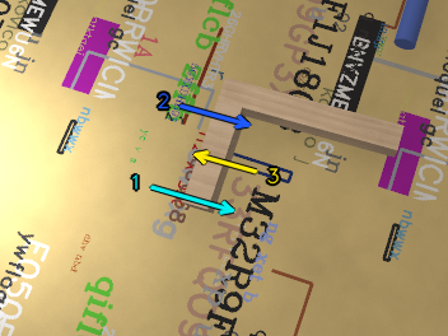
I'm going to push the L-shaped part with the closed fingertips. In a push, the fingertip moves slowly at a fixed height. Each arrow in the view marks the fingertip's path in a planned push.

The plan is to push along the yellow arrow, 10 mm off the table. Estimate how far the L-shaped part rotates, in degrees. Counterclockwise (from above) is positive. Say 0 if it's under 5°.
-16
